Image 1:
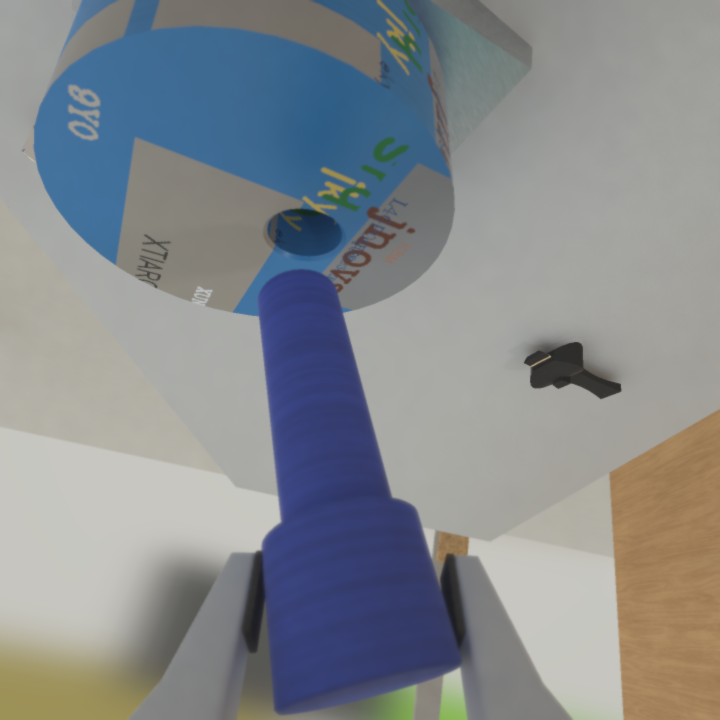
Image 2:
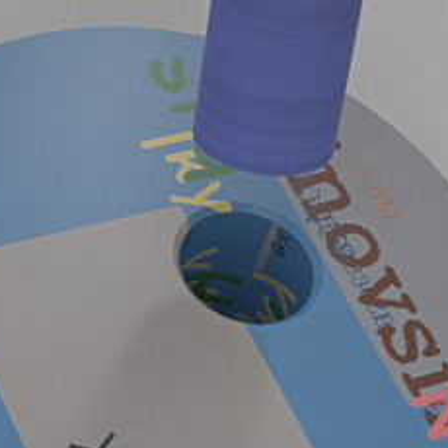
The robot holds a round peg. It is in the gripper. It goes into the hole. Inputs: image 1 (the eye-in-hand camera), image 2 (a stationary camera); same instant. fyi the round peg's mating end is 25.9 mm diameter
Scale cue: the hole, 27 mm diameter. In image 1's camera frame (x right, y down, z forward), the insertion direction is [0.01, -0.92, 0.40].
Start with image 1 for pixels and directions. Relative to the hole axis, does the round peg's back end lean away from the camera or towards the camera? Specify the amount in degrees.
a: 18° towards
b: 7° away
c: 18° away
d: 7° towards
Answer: a

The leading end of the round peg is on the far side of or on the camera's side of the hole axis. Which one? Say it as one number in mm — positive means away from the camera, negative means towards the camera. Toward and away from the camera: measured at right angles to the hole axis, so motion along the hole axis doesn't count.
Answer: -6.4

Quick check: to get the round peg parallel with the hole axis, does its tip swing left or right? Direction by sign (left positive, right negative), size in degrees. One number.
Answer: -10
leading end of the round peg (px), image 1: x=298, y=300
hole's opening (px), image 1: x=304, y=237
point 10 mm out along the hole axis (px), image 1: x=303, y=260
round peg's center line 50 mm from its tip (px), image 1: x=323, y=433
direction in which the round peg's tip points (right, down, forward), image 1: [-0.21, -0.76, 0.62]
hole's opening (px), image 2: x=248, y=262
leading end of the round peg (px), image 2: x=263, y=139
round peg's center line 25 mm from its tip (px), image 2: x=284, y=12
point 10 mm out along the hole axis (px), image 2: x=261, y=230
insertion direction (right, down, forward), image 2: [-0.21, 0.52, 0.83]
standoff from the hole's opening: 30.2 mm
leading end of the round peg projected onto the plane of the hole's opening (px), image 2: x=223, y=242
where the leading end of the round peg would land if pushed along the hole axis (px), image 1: x=303, y=225

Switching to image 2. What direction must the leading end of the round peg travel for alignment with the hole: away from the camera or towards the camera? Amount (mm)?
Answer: towards, 2.3 mm

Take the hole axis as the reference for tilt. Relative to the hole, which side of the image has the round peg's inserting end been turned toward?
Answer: Right
